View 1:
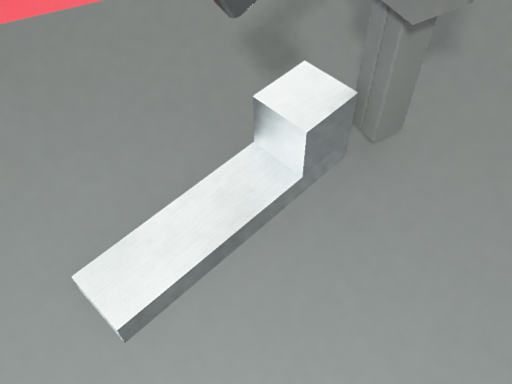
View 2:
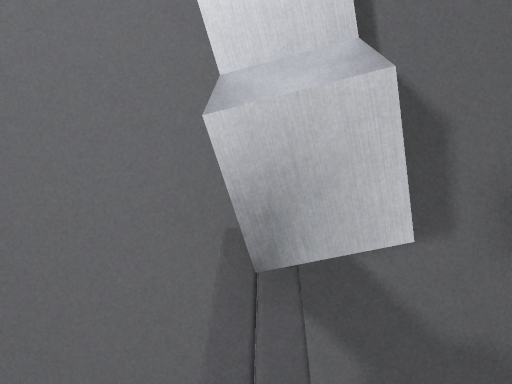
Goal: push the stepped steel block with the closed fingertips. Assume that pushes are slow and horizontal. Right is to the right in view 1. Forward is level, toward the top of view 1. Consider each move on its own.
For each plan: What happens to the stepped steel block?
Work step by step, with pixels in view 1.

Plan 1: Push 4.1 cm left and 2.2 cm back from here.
Center of mass: [252, 177]
Path: [375, 123] to [311, 151]
Looking along the push, its line passes 0.1 cm left of the center of mass.
That leaves almost no lever to turn it.
Answer: It slides along with almost no turn.

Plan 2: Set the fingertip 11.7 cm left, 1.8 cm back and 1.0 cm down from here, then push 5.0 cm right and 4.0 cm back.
Center of mass: [252, 177]
Path: [183, 158] to [267, 211]
Looking along the push, its line passes 0.9 cm right of the center of mass.
Pushing on the right turns it counterclockwise.
Answer: It slides, and turns counterclockwise by about 30° (seen from above).

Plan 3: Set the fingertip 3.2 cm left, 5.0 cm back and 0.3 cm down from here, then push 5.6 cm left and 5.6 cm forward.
Center of mass: [252, 177]
Path: [329, 191] to [231, 120]
Looking along the push, its line passes 2.3 cm right of the center of mass.
Pushing on the right turns it counterclockwise.
Answer: It slides, and turns counterclockwise by about 45° (seen from above).

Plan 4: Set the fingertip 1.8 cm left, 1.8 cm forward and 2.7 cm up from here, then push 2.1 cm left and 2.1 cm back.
Center of mass: [252, 177]
Path: [348, 70] to [315, 95]
The line of the push goes through the center of mass.
That leaves almost no lever to turn it.
Answer: It slides along with almost no turn.

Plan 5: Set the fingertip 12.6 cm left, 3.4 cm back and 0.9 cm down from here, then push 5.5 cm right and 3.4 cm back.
Center of mass: [252, 177]
Path: [166, 179] to [261, 226]
Looking along the push, its line passes 2.2 cm right of the center of mass.
Pushing on the right turns it counterclockwise.
Answer: It slides, and turns counterclockwise by about 40° (seen from above).
